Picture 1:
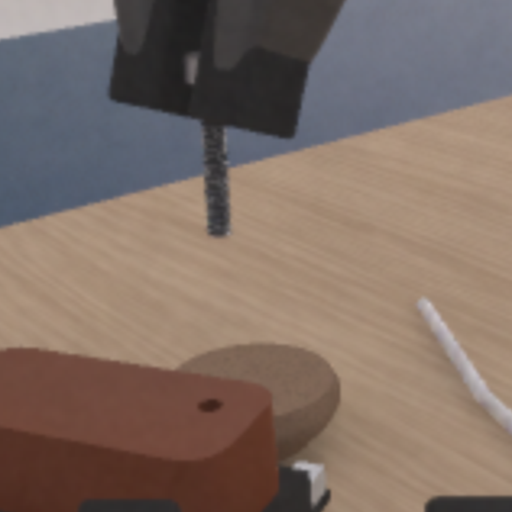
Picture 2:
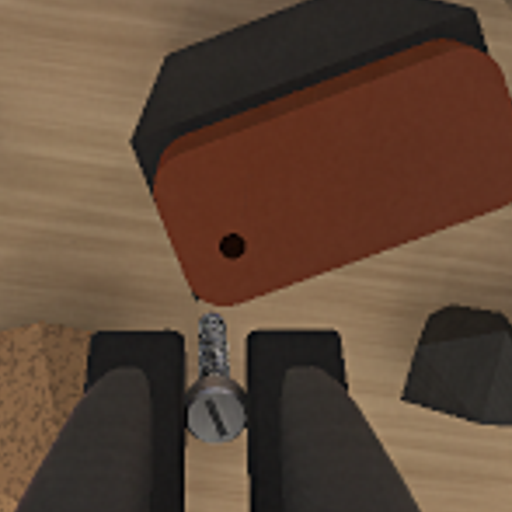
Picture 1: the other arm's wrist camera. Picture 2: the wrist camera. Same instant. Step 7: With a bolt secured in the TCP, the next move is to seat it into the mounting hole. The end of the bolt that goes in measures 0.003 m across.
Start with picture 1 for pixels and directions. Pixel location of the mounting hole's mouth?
(209, 405)
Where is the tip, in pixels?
(219, 234)
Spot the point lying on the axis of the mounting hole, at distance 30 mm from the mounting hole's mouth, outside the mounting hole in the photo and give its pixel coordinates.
(183, 174)
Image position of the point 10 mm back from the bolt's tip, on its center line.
(214, 148)
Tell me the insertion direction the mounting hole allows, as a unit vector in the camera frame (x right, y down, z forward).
[0.06, 0.87, 0.50]
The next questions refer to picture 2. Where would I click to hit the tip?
(212, 324)
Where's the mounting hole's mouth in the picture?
(232, 246)
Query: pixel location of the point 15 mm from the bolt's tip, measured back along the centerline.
(215, 390)
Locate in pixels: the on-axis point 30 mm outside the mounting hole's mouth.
(238, 328)
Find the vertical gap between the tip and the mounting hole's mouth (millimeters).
22.7
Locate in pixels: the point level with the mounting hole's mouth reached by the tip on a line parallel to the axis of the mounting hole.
(212, 263)
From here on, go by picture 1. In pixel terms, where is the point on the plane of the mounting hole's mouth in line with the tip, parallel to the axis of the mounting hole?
(236, 405)
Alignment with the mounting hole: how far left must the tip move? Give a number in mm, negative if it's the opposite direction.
3.3
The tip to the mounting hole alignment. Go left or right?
Left
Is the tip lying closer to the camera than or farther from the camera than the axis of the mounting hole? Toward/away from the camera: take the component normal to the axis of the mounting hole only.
Closer
